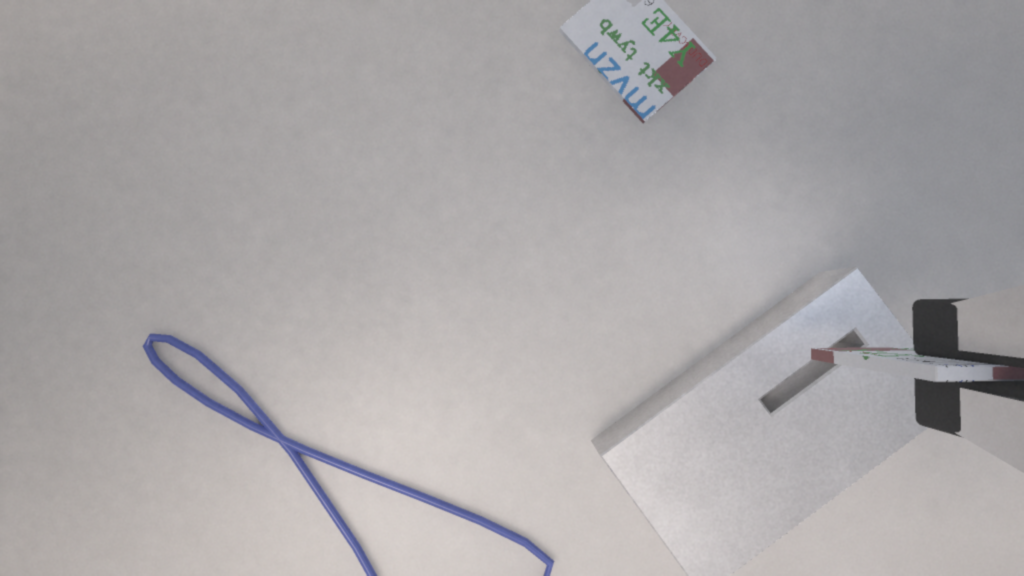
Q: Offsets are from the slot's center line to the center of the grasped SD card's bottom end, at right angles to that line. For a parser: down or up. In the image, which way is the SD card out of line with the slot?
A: up

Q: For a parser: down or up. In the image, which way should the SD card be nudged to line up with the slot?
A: down

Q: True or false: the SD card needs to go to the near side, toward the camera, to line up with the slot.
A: True

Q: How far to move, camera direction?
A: 1 mm toward the camera.

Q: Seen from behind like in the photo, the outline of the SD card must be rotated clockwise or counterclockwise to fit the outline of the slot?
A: counterclockwise
